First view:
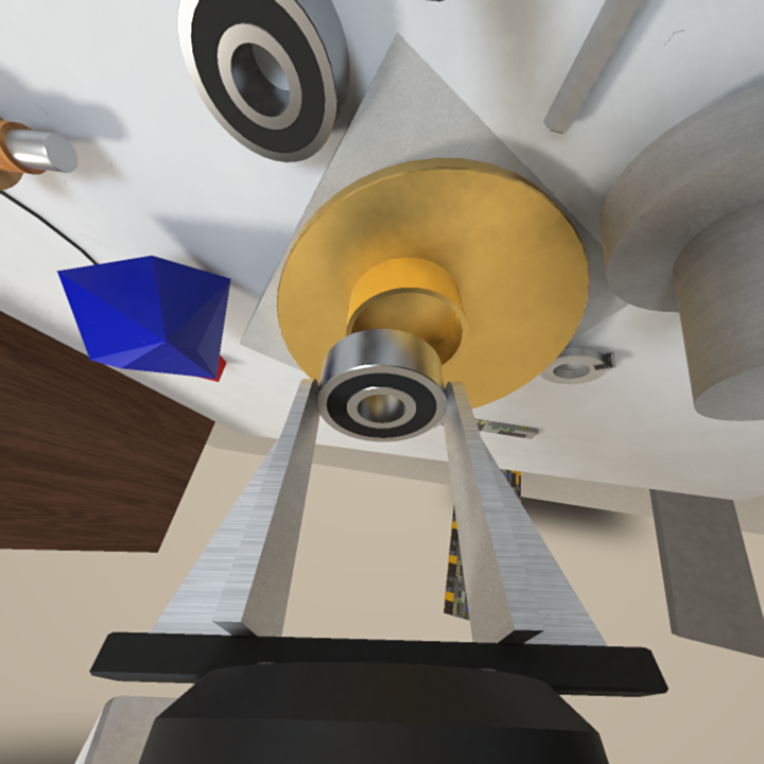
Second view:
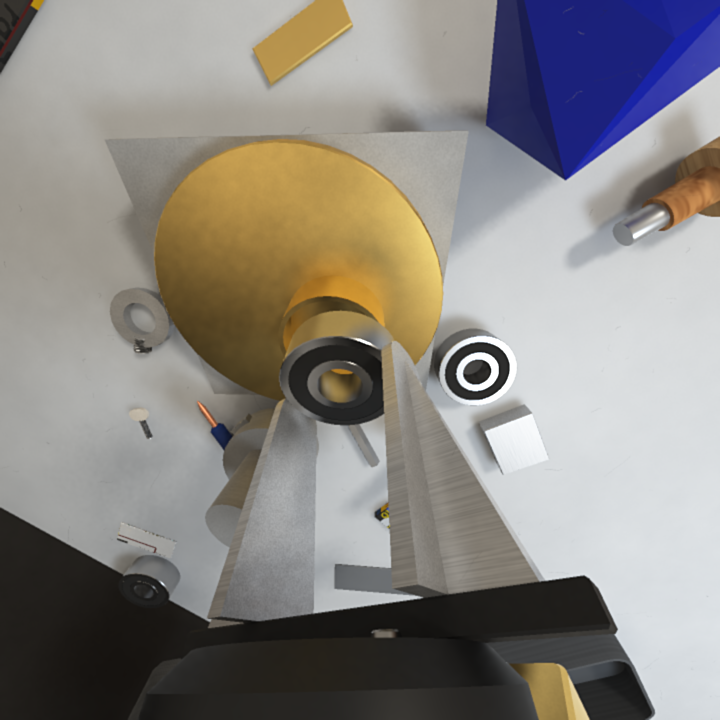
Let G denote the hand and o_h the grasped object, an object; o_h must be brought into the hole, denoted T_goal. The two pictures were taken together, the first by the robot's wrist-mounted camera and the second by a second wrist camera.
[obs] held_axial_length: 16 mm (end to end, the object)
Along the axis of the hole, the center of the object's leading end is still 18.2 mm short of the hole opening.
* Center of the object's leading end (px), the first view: (382, 374)
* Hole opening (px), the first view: (406, 339)
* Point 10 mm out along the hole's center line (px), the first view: (407, 357)
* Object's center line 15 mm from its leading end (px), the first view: (381, 406)
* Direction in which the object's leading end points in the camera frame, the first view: [0.02, -0.75, 0.66]
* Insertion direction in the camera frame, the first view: [0.02, -0.75, 0.66]
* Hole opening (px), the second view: (331, 344)
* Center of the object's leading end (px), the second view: (343, 358)
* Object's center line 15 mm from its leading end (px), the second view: (340, 384)
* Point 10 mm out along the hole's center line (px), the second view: (329, 357)
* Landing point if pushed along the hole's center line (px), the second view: (346, 333)
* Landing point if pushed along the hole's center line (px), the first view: (382, 341)

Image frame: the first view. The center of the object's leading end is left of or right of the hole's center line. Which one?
Left

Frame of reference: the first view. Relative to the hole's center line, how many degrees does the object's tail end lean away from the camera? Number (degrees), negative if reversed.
0

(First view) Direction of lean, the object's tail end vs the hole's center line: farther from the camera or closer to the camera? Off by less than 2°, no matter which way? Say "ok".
ok

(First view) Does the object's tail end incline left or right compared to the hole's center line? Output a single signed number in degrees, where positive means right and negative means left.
0

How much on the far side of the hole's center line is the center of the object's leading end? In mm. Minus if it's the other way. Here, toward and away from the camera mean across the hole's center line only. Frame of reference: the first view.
0.4

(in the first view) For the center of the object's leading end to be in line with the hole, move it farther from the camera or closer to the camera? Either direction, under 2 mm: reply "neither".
neither
